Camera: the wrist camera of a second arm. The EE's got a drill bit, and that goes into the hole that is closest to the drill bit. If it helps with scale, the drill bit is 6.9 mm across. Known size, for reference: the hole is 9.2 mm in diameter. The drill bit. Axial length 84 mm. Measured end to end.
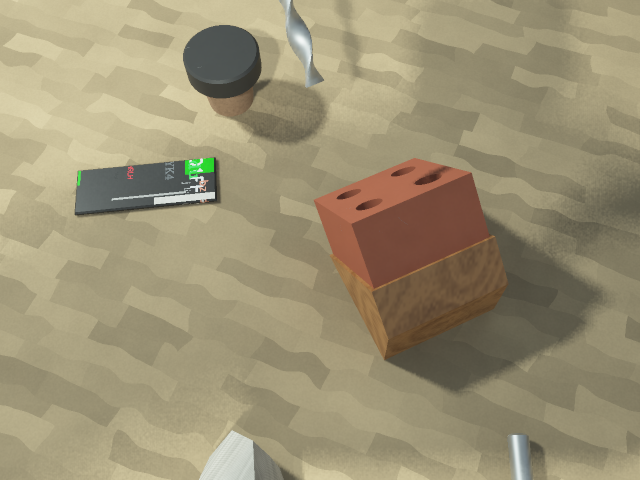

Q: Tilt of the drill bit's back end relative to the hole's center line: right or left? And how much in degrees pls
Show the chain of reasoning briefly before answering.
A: Leading end at (315, 84)
20 mm back along its center line: (292, 17)
If it were straight, that would be at (292, 17)
The difference has a component of 0.0 px left
At about 3.45 px/mm, that's 0.0 / 3.45 = 0.0 mm
Its back end leans asin(0.0 / 20) = 0° that way
So: 0°
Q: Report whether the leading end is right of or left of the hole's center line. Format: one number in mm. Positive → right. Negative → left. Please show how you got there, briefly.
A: Leading end at (315, 84), hole at (369, 204)
Gap along the axis ≈ 41.8 mm
Pushed straight in, it lands at (358, 210)
Its miss has a component of 11.9 px left
Scale that way ≈ 3.13 px/mm
Offset = 11.9 / 3.13 = 3.8 mm
So: -3.8
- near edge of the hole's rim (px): (370, 208)
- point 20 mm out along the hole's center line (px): (349, 146)
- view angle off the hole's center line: 74°
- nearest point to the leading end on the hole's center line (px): (326, 78)
